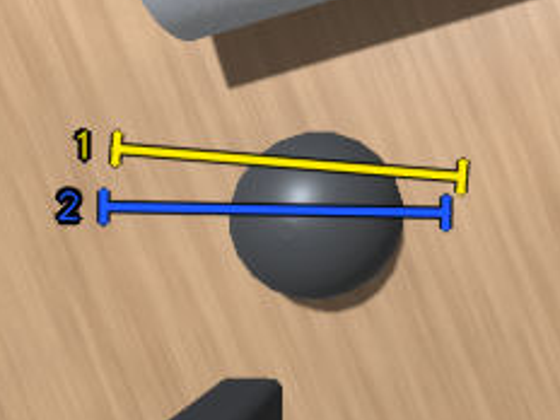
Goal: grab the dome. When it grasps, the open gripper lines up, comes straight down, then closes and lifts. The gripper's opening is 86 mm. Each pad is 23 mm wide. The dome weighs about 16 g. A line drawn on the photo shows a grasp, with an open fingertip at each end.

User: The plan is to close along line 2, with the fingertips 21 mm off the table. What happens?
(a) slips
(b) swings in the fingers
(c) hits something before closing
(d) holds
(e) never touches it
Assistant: a
